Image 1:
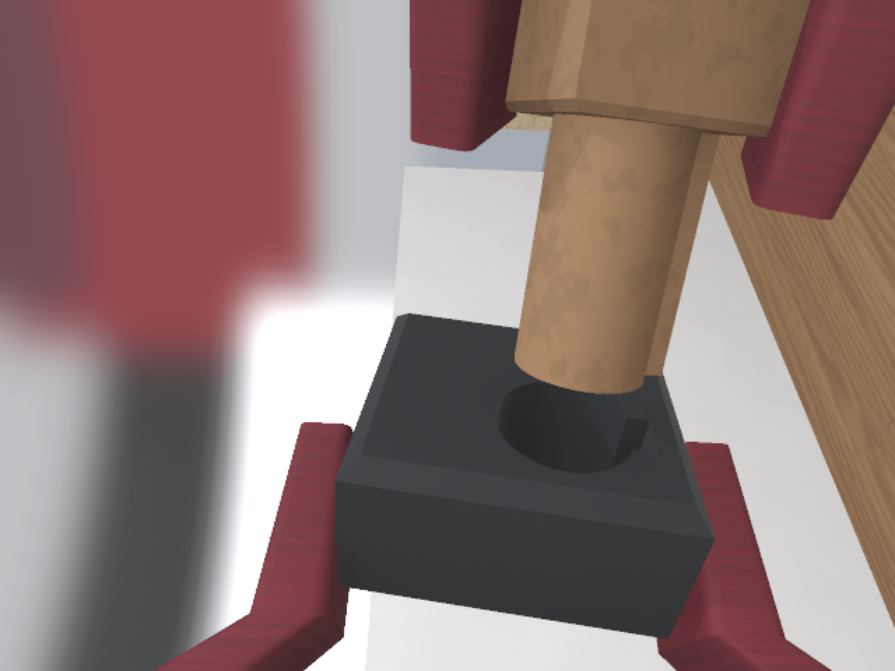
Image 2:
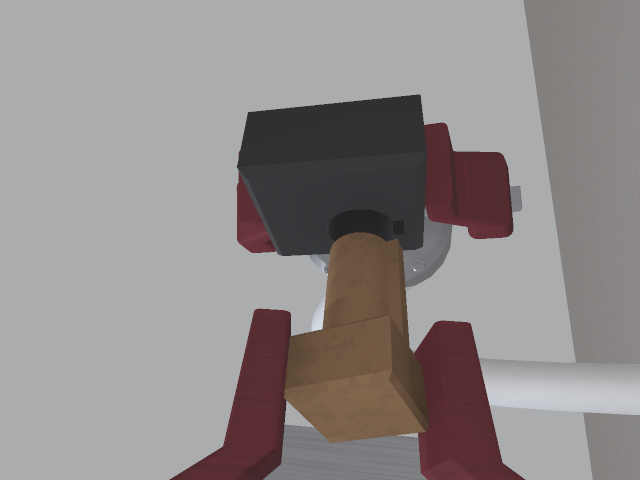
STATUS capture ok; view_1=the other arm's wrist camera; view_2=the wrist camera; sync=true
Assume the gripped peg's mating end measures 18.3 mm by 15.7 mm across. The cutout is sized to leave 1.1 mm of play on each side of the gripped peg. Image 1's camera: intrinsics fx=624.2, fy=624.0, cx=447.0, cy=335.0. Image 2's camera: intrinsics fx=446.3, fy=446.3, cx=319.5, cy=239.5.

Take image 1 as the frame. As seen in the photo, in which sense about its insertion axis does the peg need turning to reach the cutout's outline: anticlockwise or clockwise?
clockwise
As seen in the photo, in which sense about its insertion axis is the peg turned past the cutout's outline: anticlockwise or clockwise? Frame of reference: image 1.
anticlockwise
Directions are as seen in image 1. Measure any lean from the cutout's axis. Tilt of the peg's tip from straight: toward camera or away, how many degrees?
Toward, 13°
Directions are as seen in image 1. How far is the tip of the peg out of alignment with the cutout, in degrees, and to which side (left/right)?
3 degrees, right
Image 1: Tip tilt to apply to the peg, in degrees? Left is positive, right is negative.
+3°
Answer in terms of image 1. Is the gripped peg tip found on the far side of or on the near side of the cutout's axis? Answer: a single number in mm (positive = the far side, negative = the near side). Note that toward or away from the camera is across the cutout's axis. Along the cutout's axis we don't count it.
0.7
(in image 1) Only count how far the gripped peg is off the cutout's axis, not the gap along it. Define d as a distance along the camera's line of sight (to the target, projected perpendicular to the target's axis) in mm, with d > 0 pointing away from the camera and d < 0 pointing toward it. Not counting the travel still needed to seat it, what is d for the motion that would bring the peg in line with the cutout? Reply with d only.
-0.7
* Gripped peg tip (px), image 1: (577, 367)
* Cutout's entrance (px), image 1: (564, 423)
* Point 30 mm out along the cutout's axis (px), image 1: (619, 200)
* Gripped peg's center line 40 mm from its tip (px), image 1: (648, 7)
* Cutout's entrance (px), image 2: (360, 229)
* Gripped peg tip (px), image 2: (360, 255)
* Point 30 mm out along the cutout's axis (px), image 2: (361, 337)
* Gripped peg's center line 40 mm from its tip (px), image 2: (356, 405)
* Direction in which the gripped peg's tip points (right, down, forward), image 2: [0.09, -0.68, 0.73]
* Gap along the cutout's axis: 8.4 mm
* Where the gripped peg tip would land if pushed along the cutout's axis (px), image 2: (360, 228)
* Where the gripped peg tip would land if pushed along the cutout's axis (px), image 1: (564, 419)
